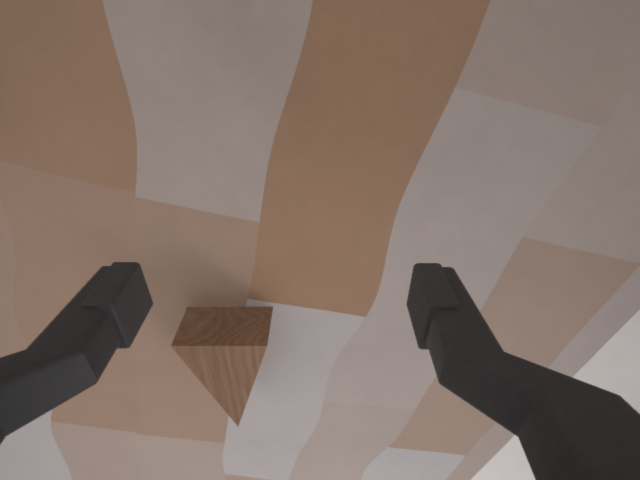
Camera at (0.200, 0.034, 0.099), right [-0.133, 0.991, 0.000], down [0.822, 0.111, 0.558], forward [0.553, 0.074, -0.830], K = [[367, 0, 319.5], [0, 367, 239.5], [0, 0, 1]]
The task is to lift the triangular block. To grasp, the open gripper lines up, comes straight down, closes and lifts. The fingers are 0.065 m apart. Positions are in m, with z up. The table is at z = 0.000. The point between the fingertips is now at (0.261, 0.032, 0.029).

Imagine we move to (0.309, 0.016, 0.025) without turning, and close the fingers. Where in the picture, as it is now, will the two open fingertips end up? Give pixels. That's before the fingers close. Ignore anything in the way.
(123, 382) and (321, 382)

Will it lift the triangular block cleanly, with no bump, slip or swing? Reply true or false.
false
